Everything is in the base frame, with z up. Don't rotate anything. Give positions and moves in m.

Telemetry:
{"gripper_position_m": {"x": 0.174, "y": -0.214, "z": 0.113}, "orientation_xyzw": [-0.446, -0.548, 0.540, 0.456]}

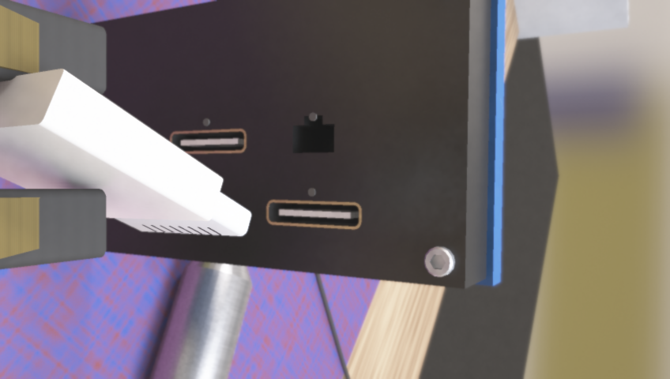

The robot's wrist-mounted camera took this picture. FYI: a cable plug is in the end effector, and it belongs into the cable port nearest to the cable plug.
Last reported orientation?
[-0.446, -0.548, 0.540, 0.456]
